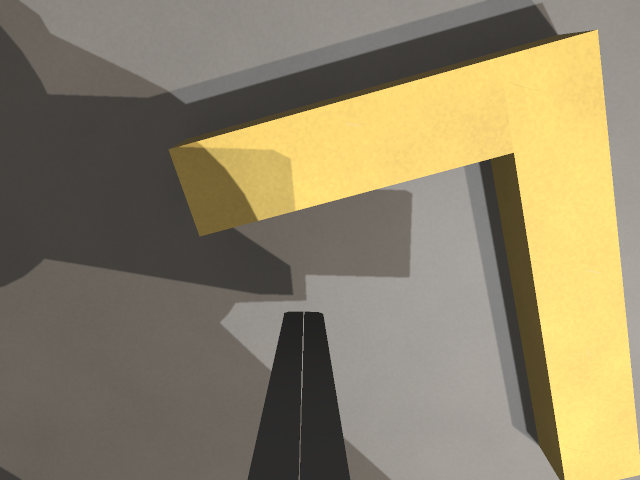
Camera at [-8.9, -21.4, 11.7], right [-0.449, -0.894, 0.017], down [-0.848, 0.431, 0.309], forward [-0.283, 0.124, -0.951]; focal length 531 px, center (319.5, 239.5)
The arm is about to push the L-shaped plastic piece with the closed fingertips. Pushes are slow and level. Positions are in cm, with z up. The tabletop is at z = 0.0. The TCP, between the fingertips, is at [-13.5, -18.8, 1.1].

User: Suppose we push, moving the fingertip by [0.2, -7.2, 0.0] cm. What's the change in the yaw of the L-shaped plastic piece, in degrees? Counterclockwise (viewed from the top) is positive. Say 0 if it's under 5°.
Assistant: 0
